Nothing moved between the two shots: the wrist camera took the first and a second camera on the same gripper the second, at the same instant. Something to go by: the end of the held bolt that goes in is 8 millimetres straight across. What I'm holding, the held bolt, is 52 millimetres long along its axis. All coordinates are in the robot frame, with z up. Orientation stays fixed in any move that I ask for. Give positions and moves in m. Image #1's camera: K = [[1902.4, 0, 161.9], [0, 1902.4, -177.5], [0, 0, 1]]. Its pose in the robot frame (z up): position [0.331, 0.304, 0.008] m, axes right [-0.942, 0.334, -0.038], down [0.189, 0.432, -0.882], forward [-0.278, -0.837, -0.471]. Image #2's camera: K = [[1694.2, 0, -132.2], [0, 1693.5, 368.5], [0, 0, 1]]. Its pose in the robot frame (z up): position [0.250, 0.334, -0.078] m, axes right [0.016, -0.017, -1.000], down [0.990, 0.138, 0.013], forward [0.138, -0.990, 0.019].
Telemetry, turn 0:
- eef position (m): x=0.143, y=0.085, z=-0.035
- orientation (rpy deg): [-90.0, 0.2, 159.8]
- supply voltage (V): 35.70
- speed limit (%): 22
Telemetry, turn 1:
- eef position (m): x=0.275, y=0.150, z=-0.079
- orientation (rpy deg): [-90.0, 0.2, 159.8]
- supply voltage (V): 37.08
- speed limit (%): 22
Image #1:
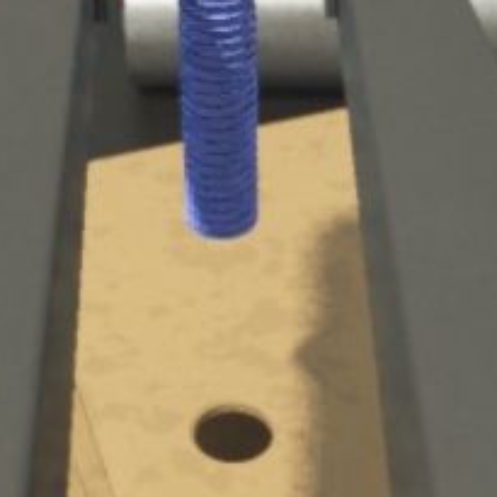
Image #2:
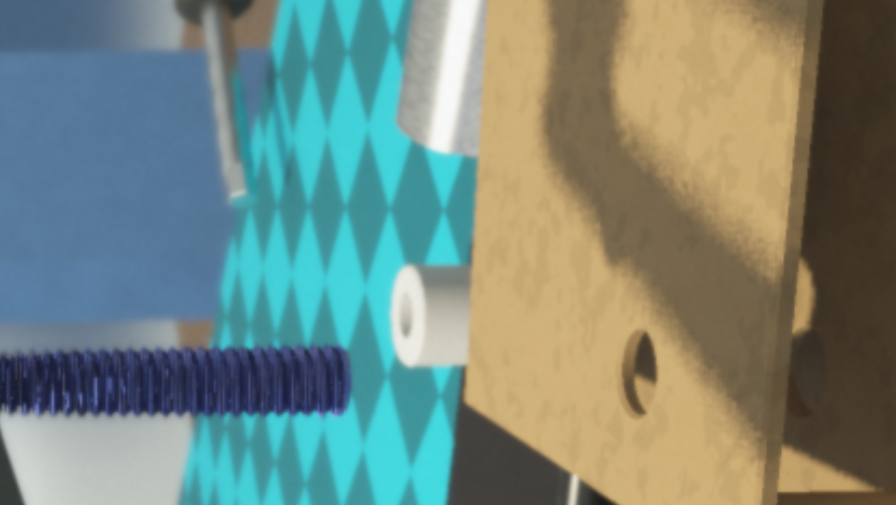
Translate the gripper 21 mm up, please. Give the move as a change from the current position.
x=0.000, y=0.000, z=0.021

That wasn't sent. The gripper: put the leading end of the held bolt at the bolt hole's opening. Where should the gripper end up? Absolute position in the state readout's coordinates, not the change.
x=0.274, y=0.150, z=-0.110

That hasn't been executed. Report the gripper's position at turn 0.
x=0.143, y=0.085, z=-0.035

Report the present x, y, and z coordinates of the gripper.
x=0.275, y=0.150, z=-0.079
